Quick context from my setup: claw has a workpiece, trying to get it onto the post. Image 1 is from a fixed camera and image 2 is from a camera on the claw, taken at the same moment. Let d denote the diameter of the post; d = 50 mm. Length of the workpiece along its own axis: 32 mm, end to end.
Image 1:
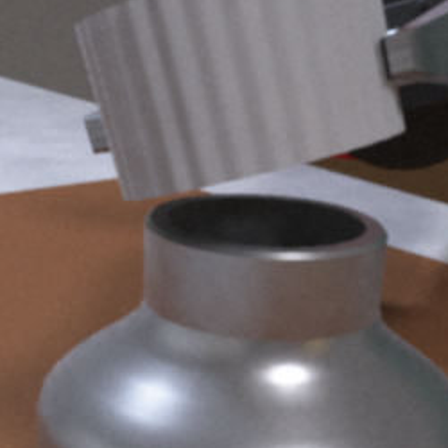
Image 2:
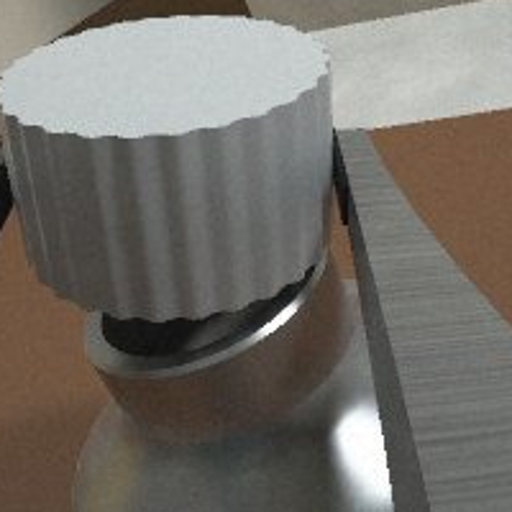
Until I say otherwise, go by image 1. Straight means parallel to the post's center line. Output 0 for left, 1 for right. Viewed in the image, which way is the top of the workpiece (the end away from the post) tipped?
0

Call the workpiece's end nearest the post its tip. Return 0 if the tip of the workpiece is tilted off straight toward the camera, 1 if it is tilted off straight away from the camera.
0

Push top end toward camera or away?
toward

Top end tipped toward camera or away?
away

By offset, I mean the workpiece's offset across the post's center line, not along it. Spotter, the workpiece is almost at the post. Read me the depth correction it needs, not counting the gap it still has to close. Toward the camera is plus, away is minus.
-1.8 mm

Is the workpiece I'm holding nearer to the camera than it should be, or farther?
It's nearer than it should be.

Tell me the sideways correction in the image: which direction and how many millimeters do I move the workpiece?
Right, 1.4 mm
